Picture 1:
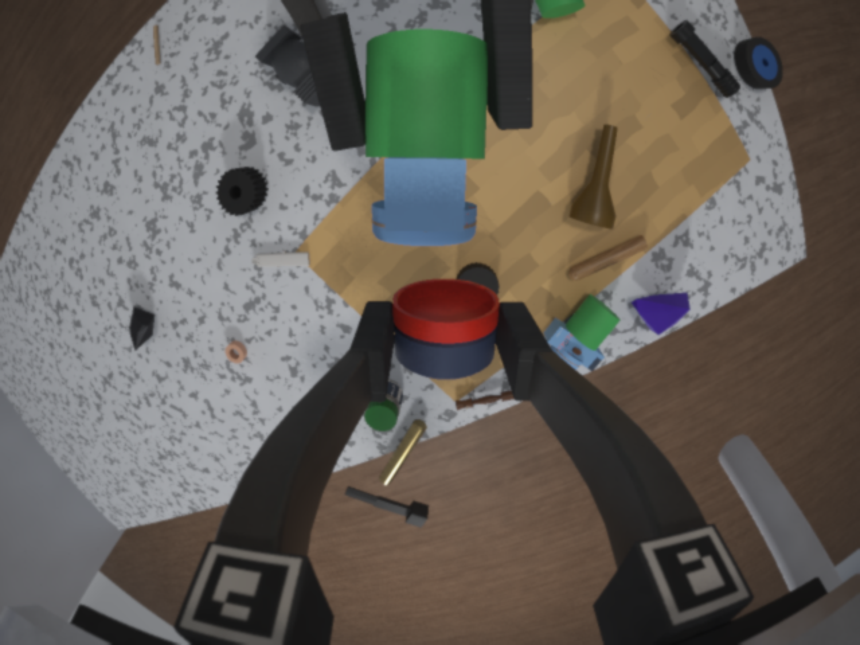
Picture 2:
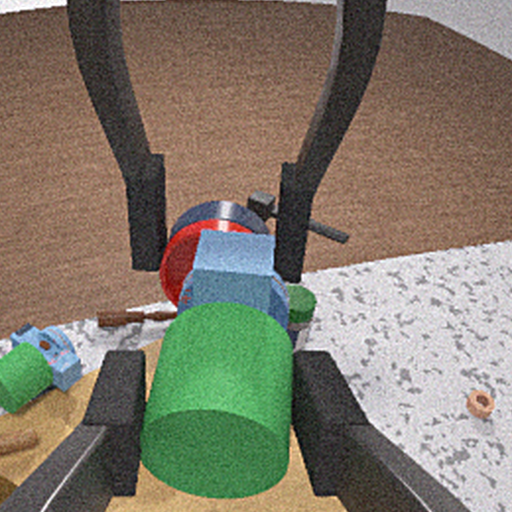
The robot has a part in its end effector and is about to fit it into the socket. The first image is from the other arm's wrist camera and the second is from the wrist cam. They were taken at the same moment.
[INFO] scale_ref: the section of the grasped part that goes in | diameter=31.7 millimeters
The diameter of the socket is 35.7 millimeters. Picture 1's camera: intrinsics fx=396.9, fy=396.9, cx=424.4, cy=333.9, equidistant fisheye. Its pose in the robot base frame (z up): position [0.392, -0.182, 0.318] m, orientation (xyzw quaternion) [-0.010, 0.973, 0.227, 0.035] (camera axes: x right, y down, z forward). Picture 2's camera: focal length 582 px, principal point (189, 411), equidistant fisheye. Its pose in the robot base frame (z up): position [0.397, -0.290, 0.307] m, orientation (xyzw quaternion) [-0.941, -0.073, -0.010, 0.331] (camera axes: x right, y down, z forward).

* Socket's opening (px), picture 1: (446, 298)
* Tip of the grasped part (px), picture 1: (423, 234)
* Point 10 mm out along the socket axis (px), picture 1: (446, 272)
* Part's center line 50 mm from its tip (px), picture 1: (426, 72)
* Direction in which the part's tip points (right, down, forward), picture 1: [-0.02, 0.89, 0.45]
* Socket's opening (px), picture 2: (215, 279)
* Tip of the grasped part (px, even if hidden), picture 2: (235, 296)
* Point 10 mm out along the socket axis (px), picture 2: (212, 296)
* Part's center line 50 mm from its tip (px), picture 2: (216, 429)
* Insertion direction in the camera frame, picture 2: [0.13, -0.73, 0.67]
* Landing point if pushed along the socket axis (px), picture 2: (240, 247)
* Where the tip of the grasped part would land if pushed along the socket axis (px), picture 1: (424, 315)
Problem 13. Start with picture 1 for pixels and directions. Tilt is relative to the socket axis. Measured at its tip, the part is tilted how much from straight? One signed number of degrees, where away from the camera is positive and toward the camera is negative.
-2.7°
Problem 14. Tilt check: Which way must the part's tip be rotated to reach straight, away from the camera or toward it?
The tip must be rotated 2.7° away from the camera.
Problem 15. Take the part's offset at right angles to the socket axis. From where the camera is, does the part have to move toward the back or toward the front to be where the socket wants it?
back
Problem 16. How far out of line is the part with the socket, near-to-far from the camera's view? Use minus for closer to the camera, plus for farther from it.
-14 mm
